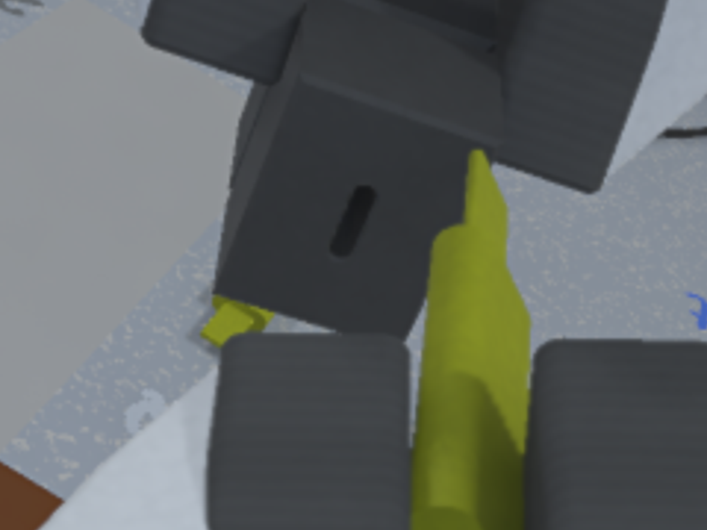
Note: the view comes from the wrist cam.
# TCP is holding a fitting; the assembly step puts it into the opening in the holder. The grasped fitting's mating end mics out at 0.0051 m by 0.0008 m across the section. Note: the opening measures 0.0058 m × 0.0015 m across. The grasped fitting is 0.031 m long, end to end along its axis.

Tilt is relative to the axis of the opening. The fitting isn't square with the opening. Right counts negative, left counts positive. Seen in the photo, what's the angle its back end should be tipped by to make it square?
-4°
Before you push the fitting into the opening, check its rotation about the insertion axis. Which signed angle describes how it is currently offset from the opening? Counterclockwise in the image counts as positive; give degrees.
+44°
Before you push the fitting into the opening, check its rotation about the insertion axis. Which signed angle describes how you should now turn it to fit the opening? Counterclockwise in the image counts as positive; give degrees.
-44°
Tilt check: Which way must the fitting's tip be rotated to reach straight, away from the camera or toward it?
The tip must be rotated 3° away from the camera.
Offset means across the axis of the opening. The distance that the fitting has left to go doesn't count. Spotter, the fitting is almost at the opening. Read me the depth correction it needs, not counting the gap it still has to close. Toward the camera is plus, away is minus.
-4.2 mm
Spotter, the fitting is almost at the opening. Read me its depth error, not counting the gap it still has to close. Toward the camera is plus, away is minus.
+4.2 mm
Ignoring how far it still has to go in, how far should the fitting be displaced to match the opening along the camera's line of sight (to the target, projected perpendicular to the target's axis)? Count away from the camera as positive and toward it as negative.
+4.2 mm
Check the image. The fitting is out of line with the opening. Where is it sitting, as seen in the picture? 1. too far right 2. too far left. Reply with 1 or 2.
1
